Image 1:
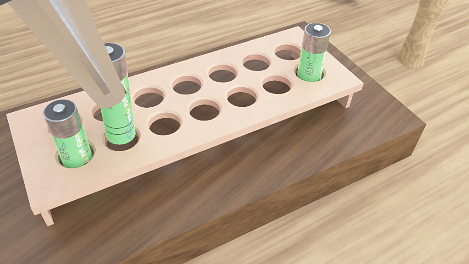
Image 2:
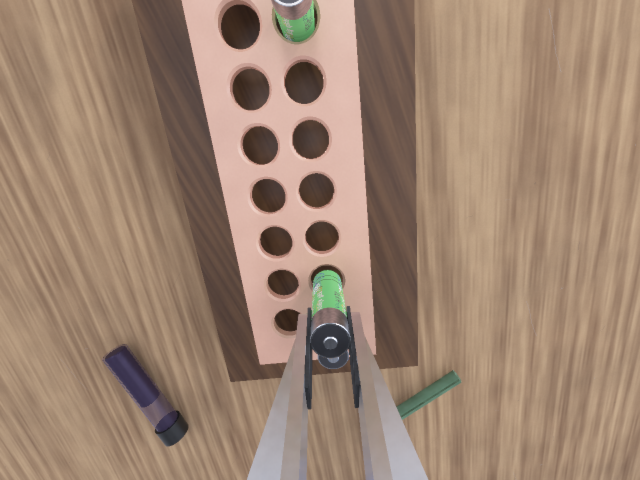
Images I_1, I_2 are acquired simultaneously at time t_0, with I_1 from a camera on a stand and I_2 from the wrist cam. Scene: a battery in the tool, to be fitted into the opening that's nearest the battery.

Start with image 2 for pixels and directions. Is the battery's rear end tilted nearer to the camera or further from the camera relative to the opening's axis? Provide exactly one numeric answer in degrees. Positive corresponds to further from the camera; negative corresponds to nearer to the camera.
-3
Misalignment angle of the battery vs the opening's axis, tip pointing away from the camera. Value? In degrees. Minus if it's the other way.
3
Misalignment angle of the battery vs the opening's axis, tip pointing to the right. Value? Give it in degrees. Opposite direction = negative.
0
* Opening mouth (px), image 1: (121, 137)
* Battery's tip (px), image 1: (120, 134)
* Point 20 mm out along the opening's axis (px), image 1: (114, 108)
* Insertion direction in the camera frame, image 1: [-0.02, 0.69, 0.72]
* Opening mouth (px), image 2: (326, 281)
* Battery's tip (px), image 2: (327, 282)
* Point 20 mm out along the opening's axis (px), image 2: (327, 300)
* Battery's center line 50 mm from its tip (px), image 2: (330, 341)
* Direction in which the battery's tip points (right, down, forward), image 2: [0.00, -0.27, 0.96]
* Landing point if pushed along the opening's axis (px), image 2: (327, 281)
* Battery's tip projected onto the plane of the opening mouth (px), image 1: (121, 137)
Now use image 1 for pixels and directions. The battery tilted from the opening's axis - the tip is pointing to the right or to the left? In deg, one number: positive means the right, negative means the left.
-3
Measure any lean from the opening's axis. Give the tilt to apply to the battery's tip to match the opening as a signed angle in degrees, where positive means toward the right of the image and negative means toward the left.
+3°
